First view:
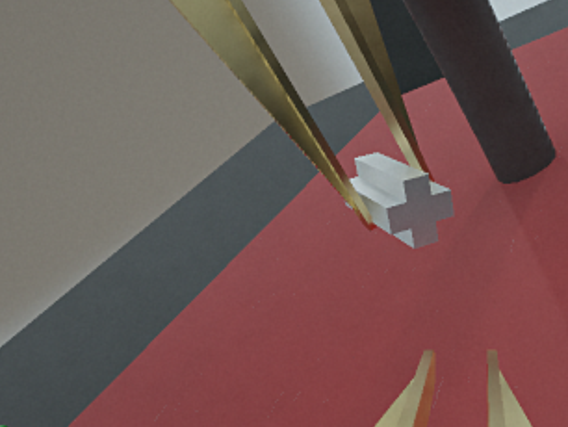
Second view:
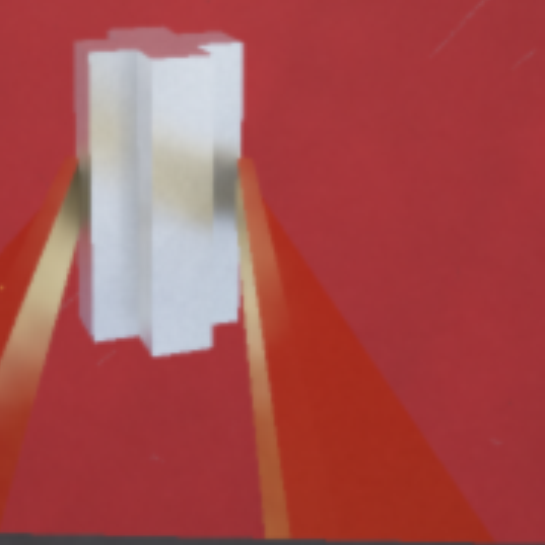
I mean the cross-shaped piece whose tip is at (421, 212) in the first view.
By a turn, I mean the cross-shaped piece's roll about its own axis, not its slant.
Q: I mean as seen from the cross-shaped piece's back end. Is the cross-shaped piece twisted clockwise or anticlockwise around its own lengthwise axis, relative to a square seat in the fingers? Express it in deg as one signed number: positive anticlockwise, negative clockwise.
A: 20

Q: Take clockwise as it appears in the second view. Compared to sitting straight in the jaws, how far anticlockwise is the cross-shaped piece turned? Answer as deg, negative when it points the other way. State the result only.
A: 20

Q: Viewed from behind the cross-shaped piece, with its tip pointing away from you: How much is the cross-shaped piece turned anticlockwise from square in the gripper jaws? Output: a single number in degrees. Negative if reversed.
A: 20

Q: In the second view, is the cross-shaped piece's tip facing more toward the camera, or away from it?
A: Away
